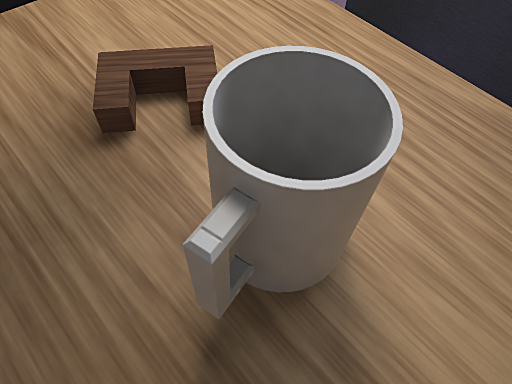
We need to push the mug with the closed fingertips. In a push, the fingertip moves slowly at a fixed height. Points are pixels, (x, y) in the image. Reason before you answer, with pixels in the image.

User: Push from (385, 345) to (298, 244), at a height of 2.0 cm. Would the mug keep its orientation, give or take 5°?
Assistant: Center of mass: (280, 198)
Looking along the push, its line passes 0.1 cm right of the center of mass.
That leaves almost no lever to turn it.
Answer: Yes.
